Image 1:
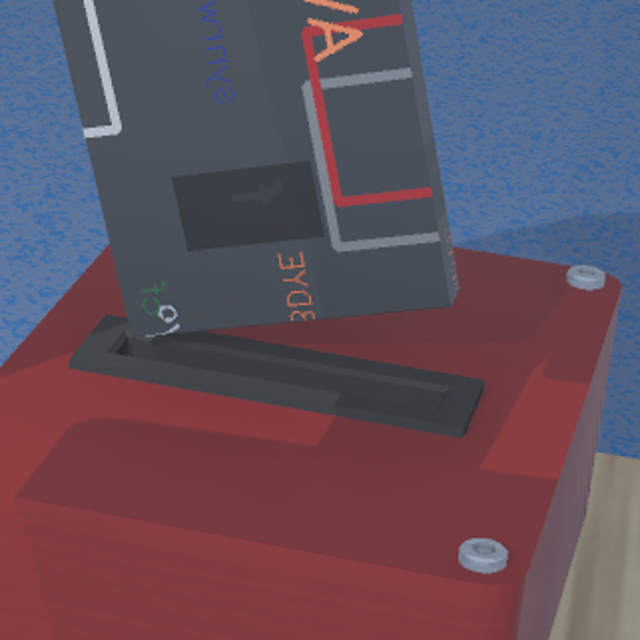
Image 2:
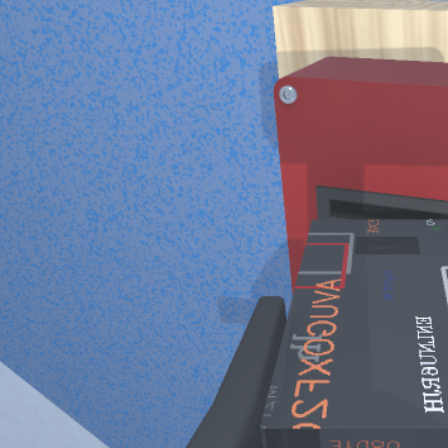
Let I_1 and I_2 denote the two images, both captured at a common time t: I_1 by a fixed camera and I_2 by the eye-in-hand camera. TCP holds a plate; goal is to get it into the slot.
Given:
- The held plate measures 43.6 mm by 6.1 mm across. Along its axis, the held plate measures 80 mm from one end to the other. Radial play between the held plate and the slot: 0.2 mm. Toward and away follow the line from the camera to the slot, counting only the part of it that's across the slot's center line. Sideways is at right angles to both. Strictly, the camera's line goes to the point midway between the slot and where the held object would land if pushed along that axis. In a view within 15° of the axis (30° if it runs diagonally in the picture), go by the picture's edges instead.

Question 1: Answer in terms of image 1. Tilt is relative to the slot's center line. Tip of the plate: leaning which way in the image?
Right

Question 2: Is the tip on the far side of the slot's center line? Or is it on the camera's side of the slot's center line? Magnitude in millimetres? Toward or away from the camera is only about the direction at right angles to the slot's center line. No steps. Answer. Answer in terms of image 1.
0 mm

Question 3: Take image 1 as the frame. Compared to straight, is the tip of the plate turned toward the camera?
Yes

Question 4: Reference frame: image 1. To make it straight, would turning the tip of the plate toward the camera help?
No
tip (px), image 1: (293, 314)
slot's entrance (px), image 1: (278, 369)
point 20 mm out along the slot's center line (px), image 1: (289, 228)
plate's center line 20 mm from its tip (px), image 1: (264, 167)
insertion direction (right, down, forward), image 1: [-0.08, 0.86, 0.50]
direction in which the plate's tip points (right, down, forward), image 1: [0.18, 0.88, 0.43]
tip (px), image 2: (379, 227)
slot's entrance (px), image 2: (390, 217)
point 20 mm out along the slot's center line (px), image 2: (373, 245)
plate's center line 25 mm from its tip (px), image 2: (379, 270)
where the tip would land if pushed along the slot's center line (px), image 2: (386, 216)
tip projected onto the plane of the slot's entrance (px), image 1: (289, 371)
